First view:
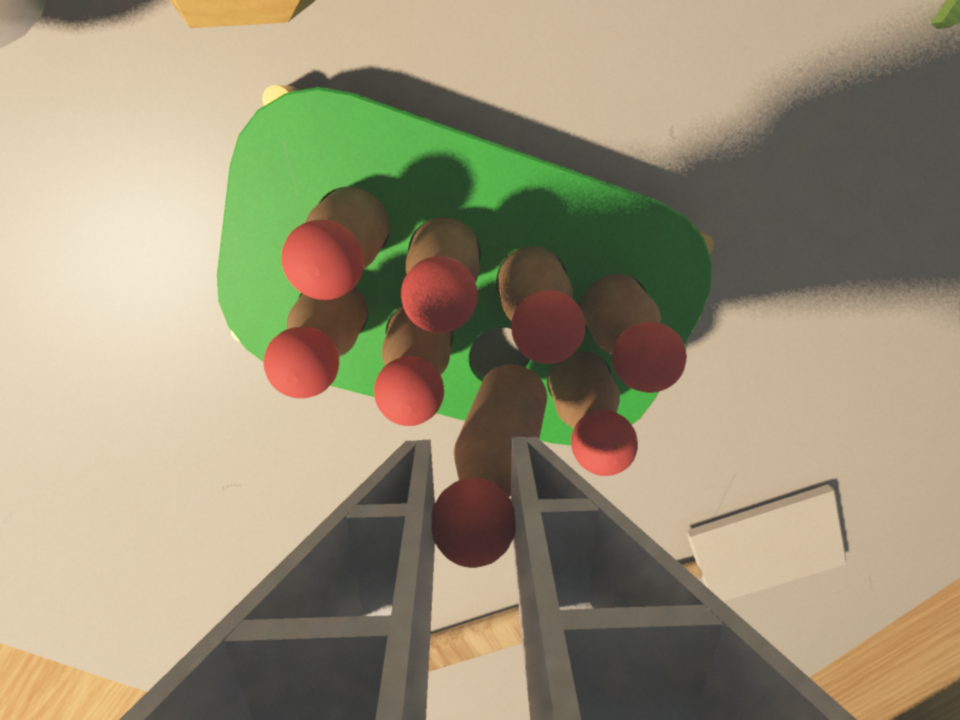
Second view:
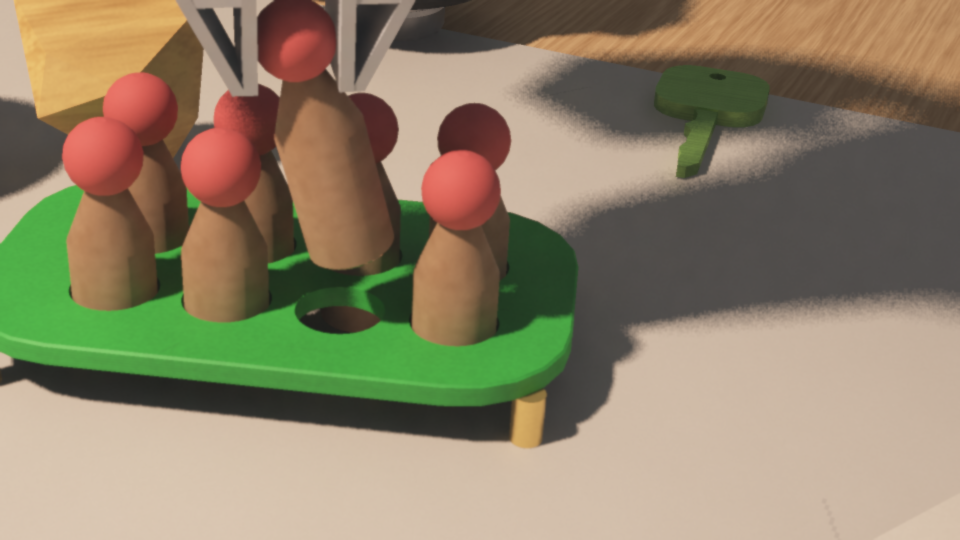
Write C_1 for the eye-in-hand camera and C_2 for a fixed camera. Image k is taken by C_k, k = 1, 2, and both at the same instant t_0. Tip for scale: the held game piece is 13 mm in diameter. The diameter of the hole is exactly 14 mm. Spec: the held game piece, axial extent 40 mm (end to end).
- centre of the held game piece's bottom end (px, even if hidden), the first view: (513, 393)
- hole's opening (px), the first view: (501, 358)
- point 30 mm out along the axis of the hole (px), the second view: (340, 133)
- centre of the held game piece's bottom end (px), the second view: (352, 246)
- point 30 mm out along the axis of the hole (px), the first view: (513, 442)
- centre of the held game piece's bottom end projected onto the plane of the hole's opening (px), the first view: (509, 364)
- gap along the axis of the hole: 12 mm
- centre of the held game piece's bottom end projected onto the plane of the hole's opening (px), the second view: (351, 314)
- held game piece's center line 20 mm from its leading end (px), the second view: (319, 130)
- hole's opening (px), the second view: (339, 310)

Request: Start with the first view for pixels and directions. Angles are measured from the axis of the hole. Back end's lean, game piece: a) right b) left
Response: b

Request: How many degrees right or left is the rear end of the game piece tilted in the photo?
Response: 14.0° left.

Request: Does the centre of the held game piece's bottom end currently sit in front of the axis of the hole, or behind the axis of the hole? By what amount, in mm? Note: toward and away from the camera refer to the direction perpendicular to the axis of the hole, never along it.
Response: 2 mm behind

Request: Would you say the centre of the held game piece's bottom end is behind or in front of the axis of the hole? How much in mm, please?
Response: 2 mm behind

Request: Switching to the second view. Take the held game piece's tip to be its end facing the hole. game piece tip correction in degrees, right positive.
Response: -13.9

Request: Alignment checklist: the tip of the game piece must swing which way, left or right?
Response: left

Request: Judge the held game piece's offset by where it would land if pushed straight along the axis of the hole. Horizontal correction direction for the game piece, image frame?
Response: left

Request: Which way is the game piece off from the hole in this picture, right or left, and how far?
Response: Right, 2 mm
